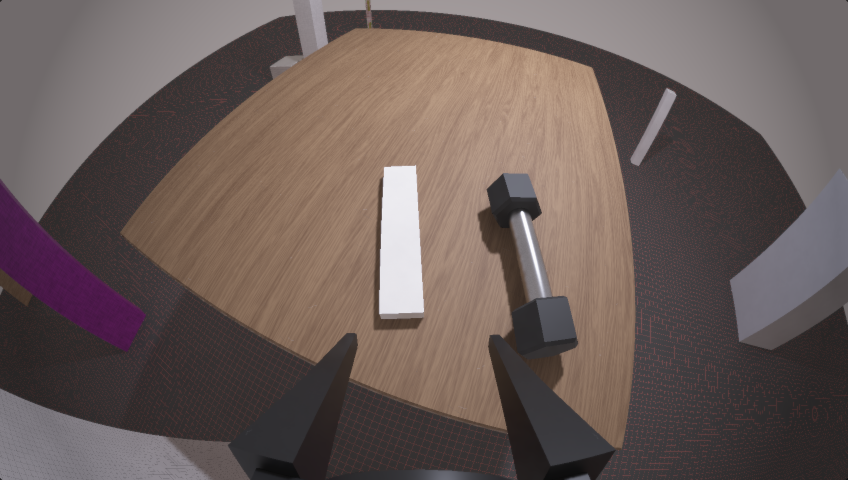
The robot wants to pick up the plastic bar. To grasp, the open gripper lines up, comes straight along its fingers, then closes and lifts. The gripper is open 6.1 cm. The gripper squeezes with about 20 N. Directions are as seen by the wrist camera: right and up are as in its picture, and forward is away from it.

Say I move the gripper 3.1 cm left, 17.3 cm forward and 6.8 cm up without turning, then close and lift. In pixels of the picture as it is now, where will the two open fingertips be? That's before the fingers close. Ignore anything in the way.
[363, 218] and [423, 218]

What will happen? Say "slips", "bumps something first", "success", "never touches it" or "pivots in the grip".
success
